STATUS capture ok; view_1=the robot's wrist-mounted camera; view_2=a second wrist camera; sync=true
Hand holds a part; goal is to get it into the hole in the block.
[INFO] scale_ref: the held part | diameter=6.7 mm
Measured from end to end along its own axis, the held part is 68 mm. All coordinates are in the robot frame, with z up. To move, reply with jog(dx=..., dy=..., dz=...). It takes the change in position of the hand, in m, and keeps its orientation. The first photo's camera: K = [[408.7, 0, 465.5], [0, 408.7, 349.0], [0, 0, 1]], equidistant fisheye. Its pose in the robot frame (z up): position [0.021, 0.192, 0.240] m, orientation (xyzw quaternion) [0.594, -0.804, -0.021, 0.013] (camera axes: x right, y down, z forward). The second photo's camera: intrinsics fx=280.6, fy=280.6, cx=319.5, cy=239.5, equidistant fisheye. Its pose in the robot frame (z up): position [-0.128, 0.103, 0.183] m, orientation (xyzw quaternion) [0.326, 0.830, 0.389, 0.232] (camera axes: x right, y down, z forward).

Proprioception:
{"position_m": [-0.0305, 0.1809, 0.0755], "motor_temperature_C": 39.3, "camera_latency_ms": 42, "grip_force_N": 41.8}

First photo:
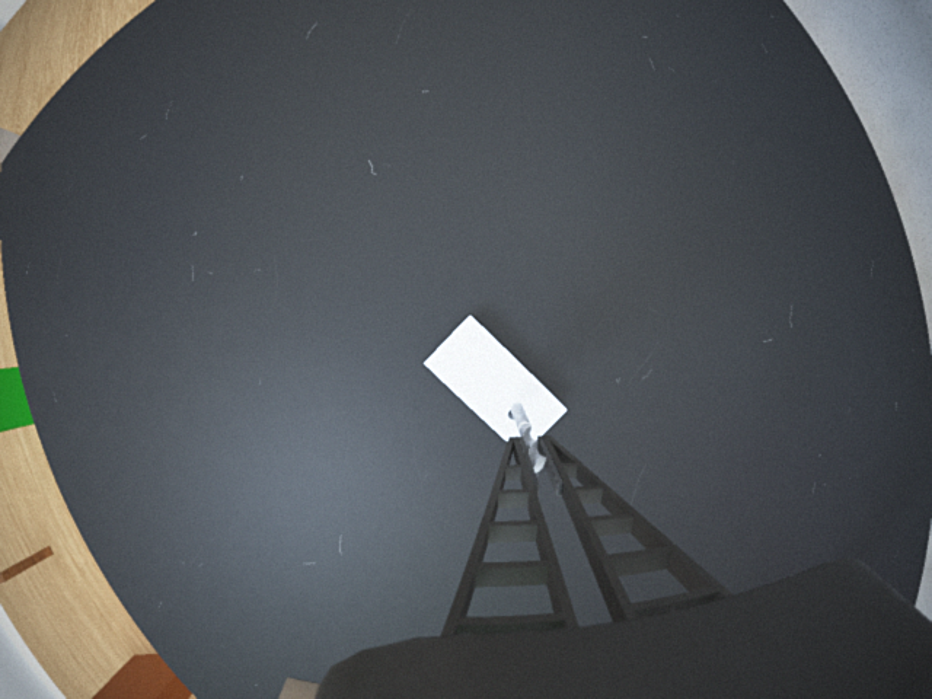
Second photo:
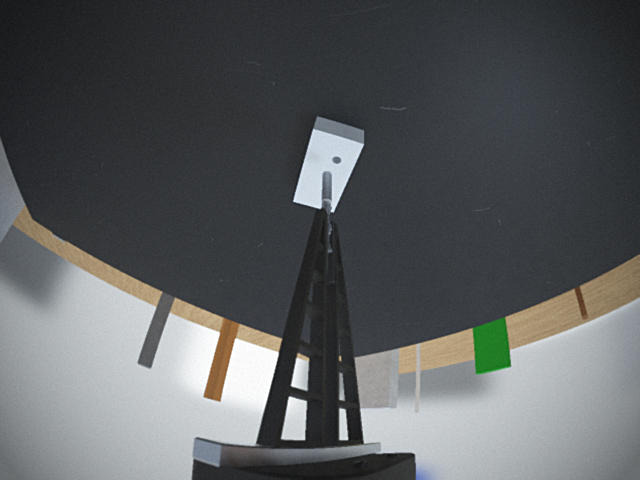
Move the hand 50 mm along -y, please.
jog(dx=0.0000, dy=-0.0500, dz=0.0000)

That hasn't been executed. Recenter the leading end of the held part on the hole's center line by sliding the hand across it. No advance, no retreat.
jog(dx=-0.0058, dy=0.0020, dz=0.0000)
